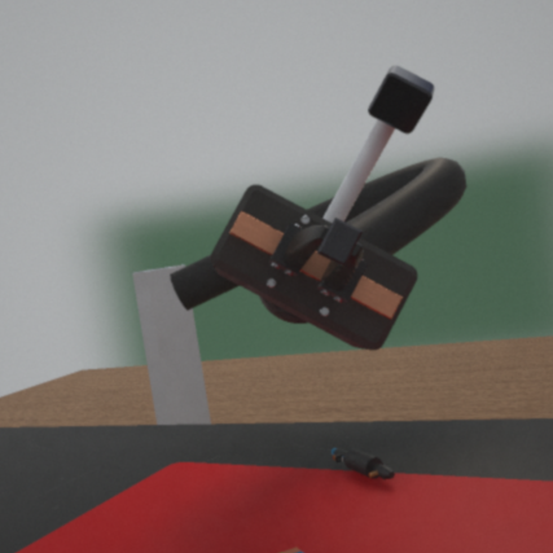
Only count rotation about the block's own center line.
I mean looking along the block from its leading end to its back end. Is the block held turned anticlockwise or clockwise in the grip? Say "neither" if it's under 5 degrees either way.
neither
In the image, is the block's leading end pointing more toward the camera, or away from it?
Toward
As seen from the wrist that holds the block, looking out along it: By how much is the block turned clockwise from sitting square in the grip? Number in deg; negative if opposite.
+1
